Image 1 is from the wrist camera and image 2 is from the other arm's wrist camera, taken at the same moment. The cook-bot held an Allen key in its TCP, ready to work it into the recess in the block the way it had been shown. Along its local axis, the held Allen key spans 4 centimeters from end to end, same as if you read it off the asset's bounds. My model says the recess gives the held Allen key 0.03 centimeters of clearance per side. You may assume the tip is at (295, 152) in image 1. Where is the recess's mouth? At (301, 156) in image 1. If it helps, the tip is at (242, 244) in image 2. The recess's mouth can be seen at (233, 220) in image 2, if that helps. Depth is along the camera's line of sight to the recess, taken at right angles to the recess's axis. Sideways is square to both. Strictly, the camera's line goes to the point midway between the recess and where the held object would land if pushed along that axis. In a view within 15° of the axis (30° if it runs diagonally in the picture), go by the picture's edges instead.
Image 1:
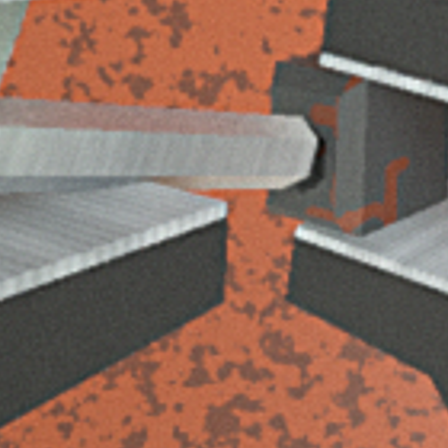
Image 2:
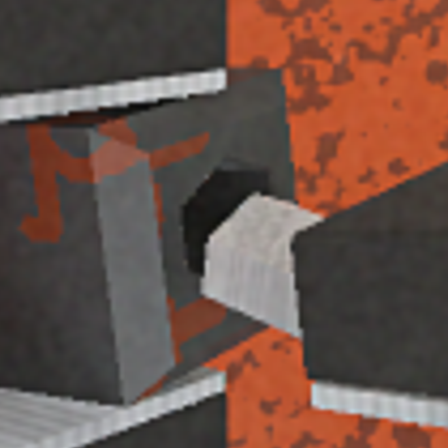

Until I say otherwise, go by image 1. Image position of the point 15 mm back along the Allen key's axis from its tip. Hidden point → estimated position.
(170, 149)
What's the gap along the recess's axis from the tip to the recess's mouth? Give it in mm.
1.8 mm
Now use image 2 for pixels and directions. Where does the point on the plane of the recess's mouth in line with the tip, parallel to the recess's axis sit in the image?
(220, 242)
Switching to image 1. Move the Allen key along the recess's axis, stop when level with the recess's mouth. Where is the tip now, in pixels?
(309, 148)
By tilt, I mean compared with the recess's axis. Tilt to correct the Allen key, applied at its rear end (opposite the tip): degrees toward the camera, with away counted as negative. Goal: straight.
-6°
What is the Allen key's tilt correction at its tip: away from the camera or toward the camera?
The tip needs 6° toward the camera.
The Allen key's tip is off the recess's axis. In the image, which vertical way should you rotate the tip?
Up
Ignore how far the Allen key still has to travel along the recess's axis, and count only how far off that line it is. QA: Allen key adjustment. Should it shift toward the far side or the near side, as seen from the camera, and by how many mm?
Far side, 1.5 mm
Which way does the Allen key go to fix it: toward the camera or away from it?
Away from the camera, 1.5 mm.
